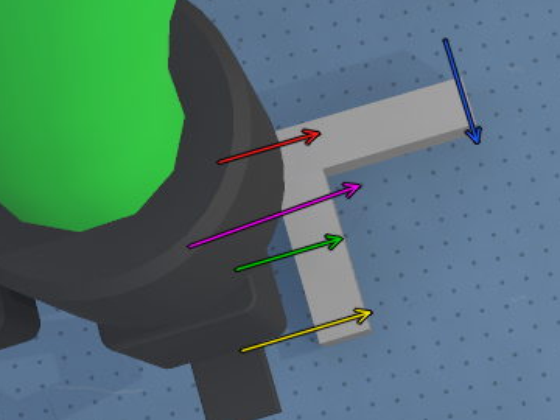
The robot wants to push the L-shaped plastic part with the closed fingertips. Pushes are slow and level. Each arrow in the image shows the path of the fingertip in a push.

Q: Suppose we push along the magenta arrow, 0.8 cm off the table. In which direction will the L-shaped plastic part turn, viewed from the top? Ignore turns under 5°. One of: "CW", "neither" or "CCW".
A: neither
